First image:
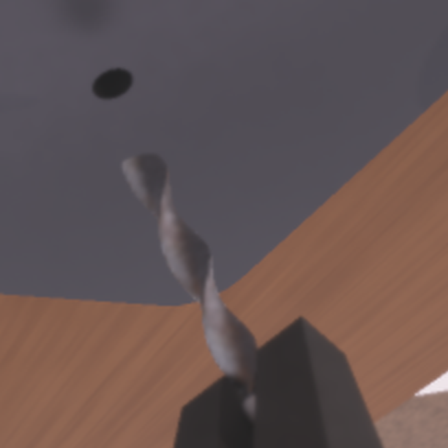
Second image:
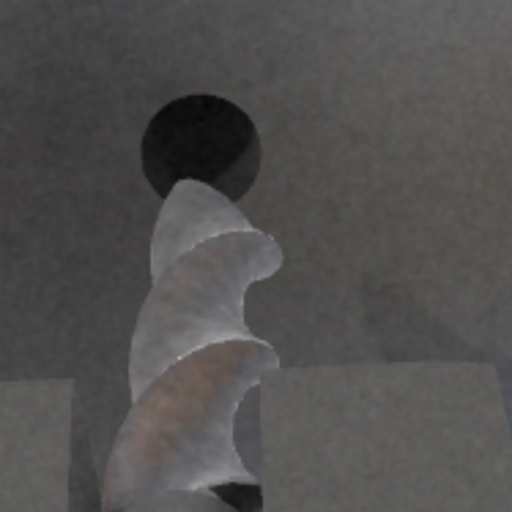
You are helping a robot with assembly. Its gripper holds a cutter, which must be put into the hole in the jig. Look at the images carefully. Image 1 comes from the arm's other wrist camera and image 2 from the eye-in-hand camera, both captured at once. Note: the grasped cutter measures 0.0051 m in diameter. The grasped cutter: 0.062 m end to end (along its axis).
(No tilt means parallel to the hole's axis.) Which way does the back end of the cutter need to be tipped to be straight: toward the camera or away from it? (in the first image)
The back end needs to be tipped away from the camera.
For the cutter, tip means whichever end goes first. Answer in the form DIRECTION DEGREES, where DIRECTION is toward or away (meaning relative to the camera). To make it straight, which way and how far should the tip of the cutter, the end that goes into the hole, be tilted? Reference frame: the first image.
toward 2
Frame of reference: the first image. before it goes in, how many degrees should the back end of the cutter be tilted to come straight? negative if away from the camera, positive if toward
-2°
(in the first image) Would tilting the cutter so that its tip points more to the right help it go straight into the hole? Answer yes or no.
yes
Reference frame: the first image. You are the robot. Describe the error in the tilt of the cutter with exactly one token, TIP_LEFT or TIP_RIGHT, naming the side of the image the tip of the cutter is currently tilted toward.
TIP_LEFT
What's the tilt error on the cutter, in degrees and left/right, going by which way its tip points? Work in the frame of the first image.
5° left
